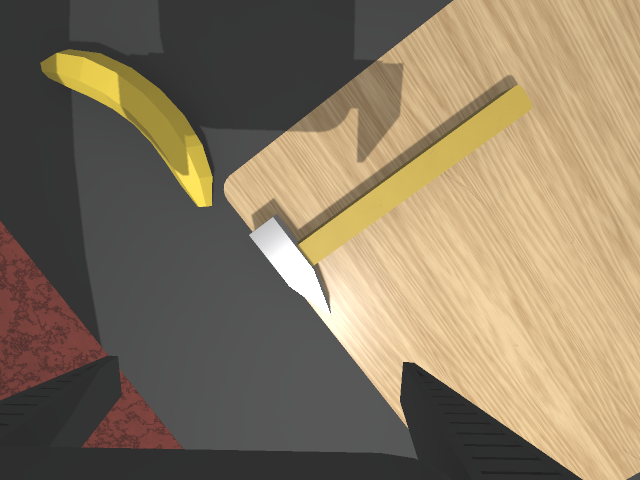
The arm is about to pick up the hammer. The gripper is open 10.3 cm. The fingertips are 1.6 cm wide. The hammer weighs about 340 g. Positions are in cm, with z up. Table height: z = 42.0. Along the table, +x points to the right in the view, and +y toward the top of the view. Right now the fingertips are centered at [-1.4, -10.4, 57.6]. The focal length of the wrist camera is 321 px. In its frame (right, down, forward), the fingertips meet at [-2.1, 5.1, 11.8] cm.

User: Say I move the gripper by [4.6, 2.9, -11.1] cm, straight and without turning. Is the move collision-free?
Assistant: Yes.

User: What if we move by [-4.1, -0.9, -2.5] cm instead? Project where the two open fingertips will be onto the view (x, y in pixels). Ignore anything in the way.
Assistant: [62, 360] and [294, 365]

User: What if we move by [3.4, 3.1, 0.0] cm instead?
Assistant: [207, 295] and [501, 302]

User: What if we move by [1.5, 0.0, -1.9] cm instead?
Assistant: [182, 349] and [424, 355]

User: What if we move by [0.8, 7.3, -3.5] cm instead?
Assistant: [168, 173] and [407, 180]

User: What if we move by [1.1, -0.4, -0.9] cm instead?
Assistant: [162, 371] and [423, 376]

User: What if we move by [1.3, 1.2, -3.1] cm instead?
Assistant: [188, 311] and [413, 316]

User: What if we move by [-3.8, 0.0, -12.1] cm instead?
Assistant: [167, 276] and [307, 280]
